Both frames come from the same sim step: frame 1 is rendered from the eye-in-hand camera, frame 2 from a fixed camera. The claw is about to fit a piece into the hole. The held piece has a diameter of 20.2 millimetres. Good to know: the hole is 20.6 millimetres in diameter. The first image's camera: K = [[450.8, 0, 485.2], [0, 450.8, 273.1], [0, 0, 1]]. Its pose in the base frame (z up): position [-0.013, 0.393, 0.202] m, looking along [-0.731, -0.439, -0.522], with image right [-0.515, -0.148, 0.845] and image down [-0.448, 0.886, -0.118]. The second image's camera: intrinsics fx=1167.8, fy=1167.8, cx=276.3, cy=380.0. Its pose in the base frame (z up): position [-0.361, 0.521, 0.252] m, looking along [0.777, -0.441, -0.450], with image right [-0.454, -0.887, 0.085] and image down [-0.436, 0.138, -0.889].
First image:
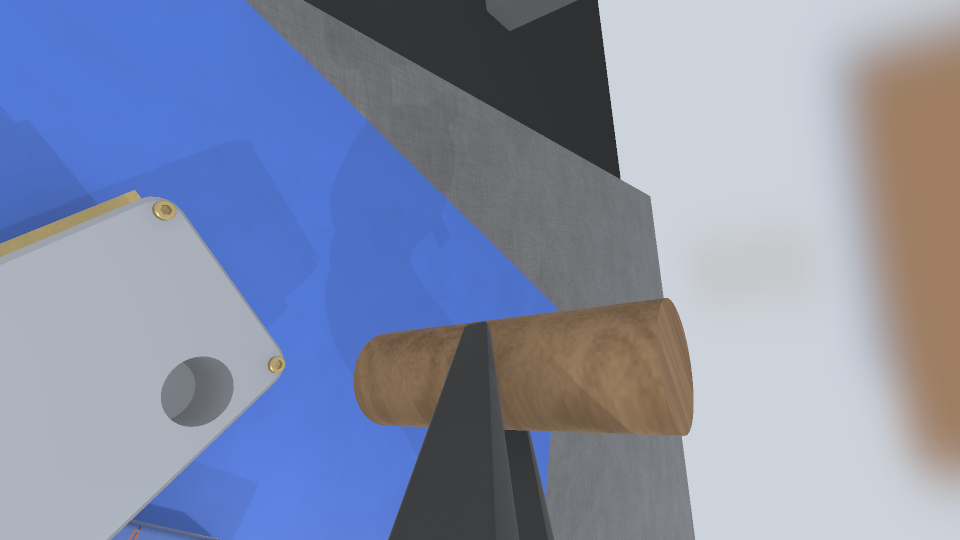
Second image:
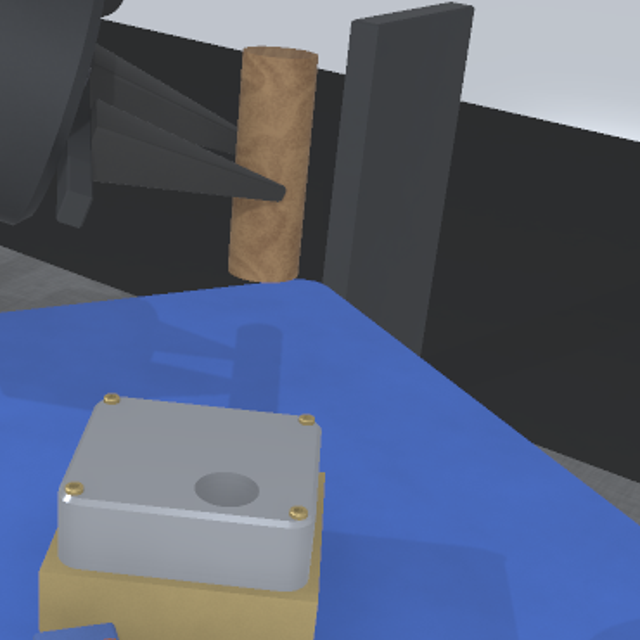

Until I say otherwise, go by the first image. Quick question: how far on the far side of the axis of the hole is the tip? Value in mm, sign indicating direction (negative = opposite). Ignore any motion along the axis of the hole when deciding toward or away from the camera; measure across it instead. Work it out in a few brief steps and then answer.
The first image: tip at [389, 378], hole at [199, 390]
The second image: tip at [262, 271], hole at [227, 489]
Let g be the gap along the axis, d the offset away from the first image's camera, and s the offset downward in the first image
s ≈ -4.1 mm
In the first image it looks 35.8 mm out along the axis: 0.44 g + 0.9 d + 0.03 s = 35.8
In the second image it looks 62.8 mm out along the axis: 0.85 g - 0.4 d - 0.35 s = 62.8
Solving: g = 74.0 mm, d = 3.8 mm
So: 3.8
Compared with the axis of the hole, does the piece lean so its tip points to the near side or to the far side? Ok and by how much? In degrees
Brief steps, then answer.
Tip at [389, 378]
50 mm back along its center line: [605, 367]
If it were straight, that would be at [610, 379]
The difference has a component of 4.2 px to the near side
At about 1.92 px/mm, that's 4.2 / 1.92 = 2.2 mm
Its rear end leans asin(2.2 / 50) = 3° that way, so its tip points to the far side
So: 3° to the far side
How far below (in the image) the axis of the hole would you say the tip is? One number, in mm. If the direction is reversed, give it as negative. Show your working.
Tip at [389, 378], hole at [199, 390]
Gap along the axis ≈ 74.2 mm
Pushed straight in, it lands at [214, 377]
Its miss has a component of 13.8 px toward the top of the picture
Scale that way ≈ 3.41 px/mm
Offset = 13.8 / 3.41 = 4.0 mm
So: -4.0
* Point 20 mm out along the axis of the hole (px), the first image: [236, 392]
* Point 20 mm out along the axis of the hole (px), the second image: [231, 434]
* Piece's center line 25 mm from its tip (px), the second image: [269, 185]
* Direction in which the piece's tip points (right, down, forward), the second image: [-0.08, 0.91, 0.40]
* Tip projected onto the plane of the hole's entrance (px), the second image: [244, 490]
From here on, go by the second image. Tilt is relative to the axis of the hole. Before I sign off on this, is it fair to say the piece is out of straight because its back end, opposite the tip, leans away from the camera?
Yes
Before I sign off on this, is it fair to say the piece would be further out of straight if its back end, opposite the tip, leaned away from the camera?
Yes
